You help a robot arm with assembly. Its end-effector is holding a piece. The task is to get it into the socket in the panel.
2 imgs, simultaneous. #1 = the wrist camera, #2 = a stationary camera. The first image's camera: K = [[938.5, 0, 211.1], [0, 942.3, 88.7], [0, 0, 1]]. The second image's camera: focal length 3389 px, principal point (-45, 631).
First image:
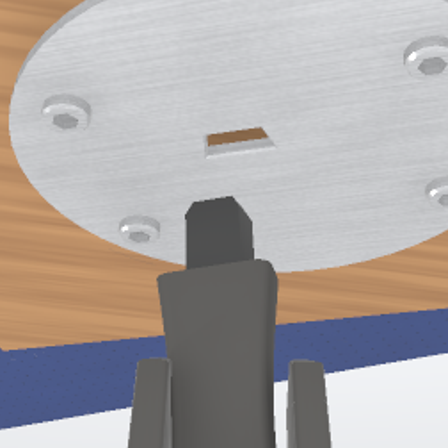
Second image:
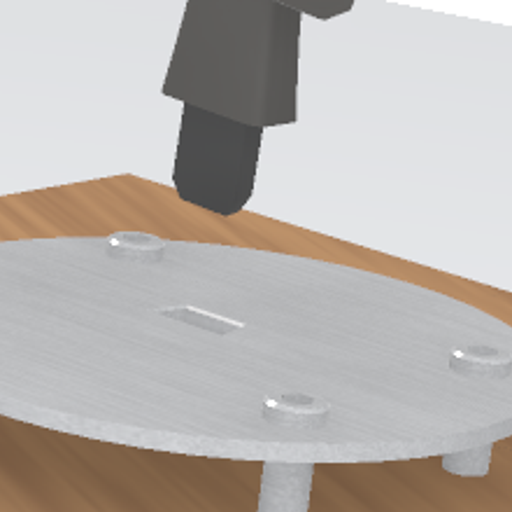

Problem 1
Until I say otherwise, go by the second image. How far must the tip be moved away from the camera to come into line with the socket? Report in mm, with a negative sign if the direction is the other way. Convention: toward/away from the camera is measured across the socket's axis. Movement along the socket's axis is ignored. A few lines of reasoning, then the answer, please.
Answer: The second image: tip at (212, 206), socket at (200, 318)
The first image: tip at (215, 205), socket at (237, 142)
Let g be the gap along the axis, d the offset away from the second image's camera, and s the offset to the right in the second image
s ≈ -0.2 mm
In the second image it looks 12.2 mm out along the axis: 0.96 g + 0.27 d = 12.2
In the first image it looks -2.9 mm across the axis (right is positive): -0.79 d + 0.62 s = -2.9
Solving: g = 11.7 mm, d = 3.5 mm
So: -3.5
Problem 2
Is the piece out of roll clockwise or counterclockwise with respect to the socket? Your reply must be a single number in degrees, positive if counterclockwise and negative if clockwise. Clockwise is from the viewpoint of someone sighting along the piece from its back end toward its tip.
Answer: -1
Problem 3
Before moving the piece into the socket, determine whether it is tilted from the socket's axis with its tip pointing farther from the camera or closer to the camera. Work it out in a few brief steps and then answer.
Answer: If it were straight, the piece would be seen about 76° from end-on
It's seen about 74° from end-on
Its back end leans 76 - 74 = 2° closer to the camera, so its tip points farther from the camera
So: farther
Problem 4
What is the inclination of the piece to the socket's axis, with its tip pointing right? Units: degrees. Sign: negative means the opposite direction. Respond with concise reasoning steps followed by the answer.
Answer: Tip at (212, 206)
20 mm back along its center line: (241, 25)
If it were straight, that would be at (233, 23)
The difference has a component of 7.8 px right
At about 9.36 px/mm, that's 7.8 / 9.36 = 0.8 mm
Its back end leans asin(0.8 / 20) = 2° that way, so its tip points left
So: -2
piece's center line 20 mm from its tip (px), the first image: (220, 346)
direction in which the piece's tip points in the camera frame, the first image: [-0.03, -0.77, 0.64]
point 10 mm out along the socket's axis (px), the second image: (210, 229)
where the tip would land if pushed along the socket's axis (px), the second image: (199, 309)
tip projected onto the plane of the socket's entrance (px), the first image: (216, 134)
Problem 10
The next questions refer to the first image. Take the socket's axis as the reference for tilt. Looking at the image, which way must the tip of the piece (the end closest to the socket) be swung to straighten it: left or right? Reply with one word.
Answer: right
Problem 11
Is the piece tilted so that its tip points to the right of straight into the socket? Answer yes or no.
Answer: no
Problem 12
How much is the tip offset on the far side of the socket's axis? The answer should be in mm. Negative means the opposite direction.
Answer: -2.1
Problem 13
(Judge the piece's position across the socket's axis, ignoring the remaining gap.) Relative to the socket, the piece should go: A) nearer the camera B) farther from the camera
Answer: B
